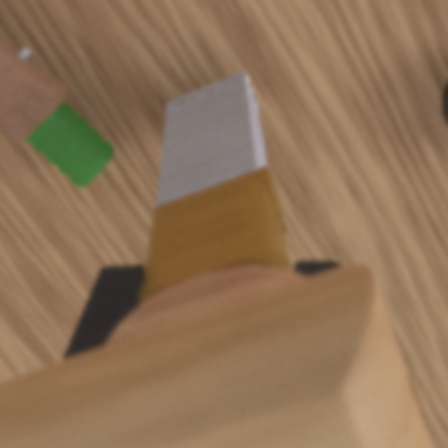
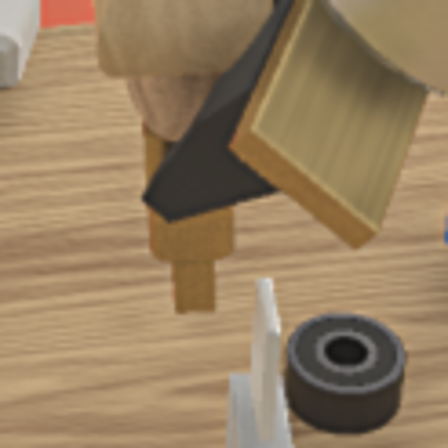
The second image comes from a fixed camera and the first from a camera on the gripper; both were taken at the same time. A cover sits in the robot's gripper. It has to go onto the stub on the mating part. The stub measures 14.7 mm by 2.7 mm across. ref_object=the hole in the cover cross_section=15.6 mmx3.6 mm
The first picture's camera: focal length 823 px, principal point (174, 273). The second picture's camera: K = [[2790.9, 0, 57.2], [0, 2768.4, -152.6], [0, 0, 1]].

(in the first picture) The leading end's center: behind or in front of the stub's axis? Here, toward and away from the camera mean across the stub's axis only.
in front

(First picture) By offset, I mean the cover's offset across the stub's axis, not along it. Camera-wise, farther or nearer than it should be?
Nearer

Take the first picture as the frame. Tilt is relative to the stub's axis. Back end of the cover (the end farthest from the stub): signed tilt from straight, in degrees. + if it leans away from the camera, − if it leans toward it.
-4°

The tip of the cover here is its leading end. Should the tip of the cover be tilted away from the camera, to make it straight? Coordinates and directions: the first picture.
No

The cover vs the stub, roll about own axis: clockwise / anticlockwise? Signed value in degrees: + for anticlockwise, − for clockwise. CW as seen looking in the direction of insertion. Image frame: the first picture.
-1

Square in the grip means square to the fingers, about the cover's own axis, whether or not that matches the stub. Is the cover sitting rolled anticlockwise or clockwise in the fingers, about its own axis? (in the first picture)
anticlockwise

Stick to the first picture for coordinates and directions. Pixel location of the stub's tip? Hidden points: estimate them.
(216, 272)

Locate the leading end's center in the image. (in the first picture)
(217, 204)

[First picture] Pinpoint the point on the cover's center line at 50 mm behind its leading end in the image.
(221, 386)

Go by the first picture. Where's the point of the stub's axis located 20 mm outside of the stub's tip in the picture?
(217, 341)

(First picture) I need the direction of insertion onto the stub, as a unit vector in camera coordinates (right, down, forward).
[0.03, -0.52, 0.85]

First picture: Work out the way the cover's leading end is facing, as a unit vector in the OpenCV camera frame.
[0.04, -0.46, 0.89]

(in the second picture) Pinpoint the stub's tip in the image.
(268, 304)

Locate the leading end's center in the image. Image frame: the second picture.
(192, 277)

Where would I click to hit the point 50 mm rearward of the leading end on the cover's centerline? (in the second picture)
(183, 43)

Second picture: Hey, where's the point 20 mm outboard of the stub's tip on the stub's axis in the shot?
(274, 215)

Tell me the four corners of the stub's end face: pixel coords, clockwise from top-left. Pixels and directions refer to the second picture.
(260, 278), (268, 278), (276, 330), (269, 330)

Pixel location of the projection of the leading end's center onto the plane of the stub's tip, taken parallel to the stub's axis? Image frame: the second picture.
(192, 284)

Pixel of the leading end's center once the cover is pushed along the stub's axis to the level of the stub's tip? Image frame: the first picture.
(217, 200)
